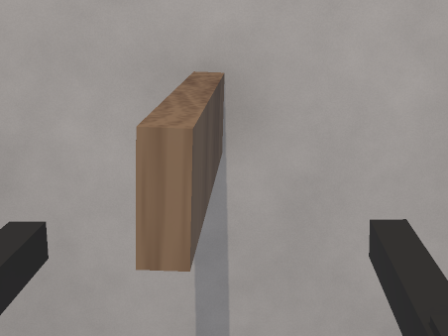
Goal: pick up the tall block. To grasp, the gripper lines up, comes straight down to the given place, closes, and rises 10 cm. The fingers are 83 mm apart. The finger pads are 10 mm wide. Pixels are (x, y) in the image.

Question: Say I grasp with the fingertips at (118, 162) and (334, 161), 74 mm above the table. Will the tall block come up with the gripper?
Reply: Yes.
